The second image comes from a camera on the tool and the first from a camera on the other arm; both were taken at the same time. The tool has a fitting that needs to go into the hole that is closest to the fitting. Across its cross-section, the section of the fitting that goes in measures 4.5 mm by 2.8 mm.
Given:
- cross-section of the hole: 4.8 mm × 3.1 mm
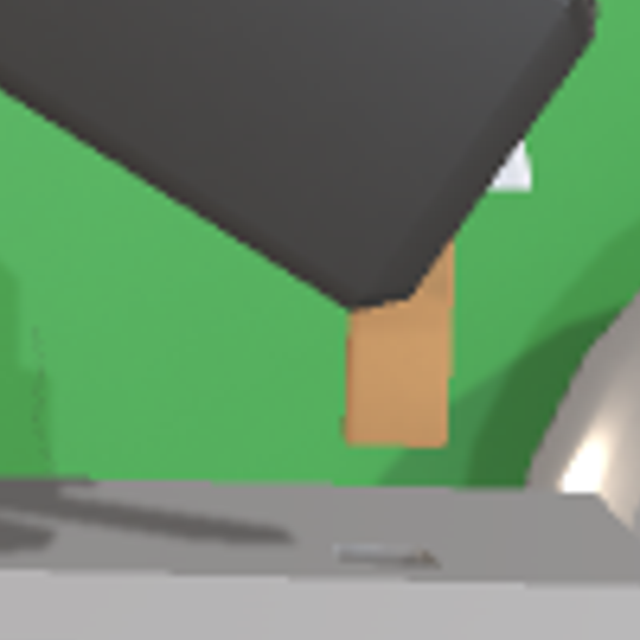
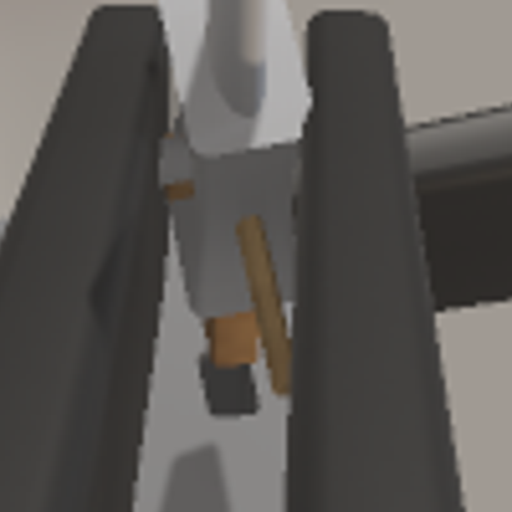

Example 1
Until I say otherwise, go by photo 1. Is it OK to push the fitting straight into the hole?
Yes. It's lined up and straight, so guide it straight in.

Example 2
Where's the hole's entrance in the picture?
(382, 555)

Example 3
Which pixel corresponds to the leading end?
(390, 438)

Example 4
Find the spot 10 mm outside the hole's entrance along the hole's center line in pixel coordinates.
(392, 334)

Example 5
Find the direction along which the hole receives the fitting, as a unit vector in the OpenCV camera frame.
[-0.02, 1.00, 0.10]

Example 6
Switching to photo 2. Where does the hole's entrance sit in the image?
(227, 380)

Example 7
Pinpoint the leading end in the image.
(228, 332)

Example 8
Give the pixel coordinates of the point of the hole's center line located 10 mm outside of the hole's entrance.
(230, 293)

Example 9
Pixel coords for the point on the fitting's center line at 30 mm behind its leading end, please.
(236, 30)

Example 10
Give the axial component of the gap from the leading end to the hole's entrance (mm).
5.3 mm

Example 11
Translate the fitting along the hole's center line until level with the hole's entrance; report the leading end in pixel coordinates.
(227, 378)

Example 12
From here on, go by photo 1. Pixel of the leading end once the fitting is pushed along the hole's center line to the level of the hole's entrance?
(385, 555)
